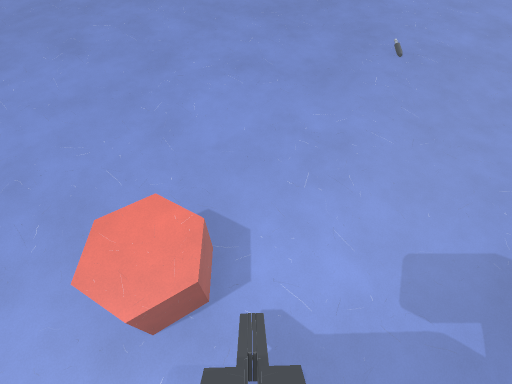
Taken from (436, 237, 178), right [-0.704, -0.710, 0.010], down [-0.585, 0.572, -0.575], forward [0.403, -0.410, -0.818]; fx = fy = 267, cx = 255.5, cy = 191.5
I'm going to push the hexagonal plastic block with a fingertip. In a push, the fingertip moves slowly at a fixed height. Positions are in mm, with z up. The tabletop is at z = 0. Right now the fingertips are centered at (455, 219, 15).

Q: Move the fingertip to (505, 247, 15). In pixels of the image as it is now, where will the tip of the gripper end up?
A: (158, 293)

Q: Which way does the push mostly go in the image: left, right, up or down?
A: left

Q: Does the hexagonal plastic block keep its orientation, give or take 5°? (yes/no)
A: no
